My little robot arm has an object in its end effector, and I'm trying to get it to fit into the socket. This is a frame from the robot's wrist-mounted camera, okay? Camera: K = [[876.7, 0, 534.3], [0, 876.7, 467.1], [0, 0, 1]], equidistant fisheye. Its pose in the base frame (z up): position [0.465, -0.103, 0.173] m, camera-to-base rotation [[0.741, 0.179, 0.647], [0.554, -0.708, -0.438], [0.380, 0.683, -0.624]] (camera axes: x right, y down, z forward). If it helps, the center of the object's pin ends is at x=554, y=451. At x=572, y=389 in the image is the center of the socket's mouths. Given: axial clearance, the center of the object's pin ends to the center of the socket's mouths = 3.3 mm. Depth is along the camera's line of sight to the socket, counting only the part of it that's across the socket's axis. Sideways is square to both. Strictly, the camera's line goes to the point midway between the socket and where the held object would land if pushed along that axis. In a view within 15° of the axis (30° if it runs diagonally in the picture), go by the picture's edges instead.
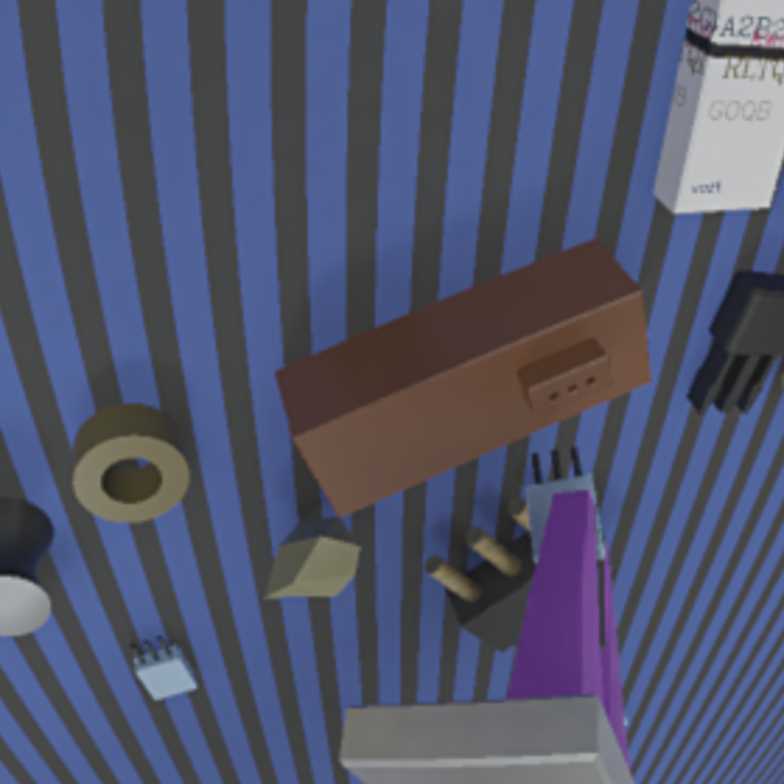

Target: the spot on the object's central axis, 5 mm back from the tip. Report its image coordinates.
x=557, y=474
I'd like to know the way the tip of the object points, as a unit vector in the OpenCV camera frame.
[-0.11, -0.82, 0.57]
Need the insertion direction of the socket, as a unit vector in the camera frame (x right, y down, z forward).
[-0.38, -0.68, 0.62]
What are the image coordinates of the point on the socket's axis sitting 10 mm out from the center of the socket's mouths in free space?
x=597, y=427
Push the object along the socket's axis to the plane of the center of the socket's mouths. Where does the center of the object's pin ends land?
x=547, y=439
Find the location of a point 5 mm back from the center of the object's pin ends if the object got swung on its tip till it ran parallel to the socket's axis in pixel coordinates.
x=565, y=470
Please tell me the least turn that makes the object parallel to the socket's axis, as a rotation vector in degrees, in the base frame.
[-16, 8, 0]
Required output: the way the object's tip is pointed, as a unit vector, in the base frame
[0.14, 0.27, -0.95]
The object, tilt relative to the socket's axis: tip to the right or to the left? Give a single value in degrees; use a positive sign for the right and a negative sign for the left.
18
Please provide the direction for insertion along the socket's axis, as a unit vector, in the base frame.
[0.00, 0.00, -1.00]
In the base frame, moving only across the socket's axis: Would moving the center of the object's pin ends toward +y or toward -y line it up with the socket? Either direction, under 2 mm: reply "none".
+y
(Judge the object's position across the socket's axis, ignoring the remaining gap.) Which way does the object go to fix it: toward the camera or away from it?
Toward the camera, 7.8 mm.
